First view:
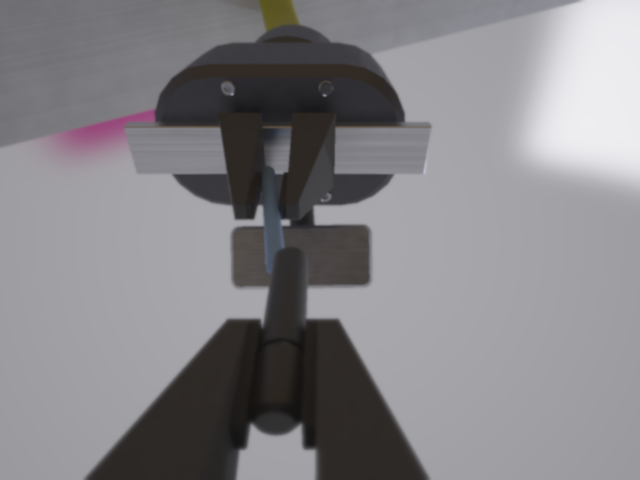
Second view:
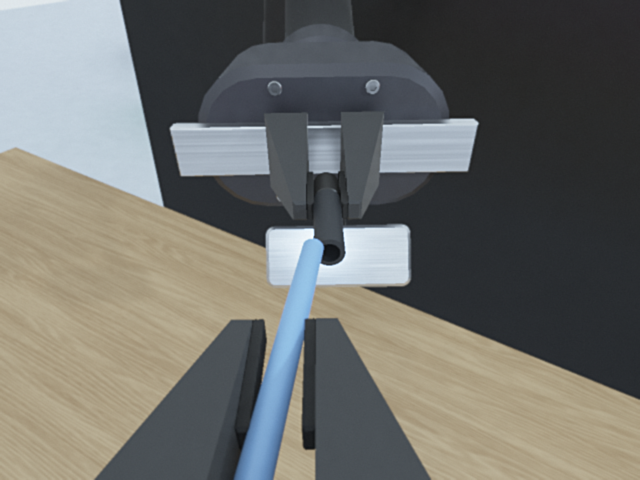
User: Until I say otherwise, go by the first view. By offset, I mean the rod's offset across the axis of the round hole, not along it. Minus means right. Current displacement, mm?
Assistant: 3.0 mm
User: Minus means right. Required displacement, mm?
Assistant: -3.0 mm
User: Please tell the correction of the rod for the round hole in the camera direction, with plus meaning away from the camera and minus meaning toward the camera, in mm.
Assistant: -4.9 mm
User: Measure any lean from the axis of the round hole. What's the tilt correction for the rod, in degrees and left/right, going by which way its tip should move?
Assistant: 8° left
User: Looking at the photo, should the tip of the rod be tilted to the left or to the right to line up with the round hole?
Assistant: To the left.
